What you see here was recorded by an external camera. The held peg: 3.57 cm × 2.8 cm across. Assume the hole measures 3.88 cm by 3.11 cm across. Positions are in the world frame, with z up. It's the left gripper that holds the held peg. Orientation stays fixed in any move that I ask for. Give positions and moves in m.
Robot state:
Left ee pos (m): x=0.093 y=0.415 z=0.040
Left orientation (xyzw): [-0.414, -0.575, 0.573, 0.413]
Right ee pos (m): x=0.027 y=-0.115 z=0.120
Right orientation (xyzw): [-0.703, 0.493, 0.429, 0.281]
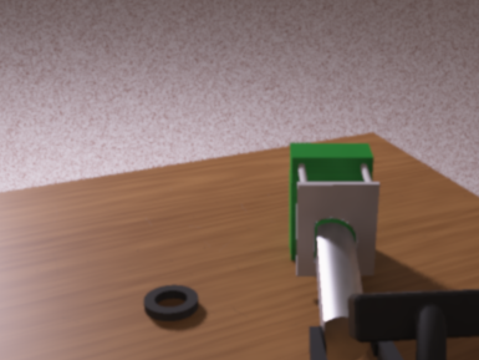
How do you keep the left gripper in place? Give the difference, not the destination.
x=0.000 y=0.000 z=0.000

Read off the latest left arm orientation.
[-0.414, -0.575, 0.573, 0.413]
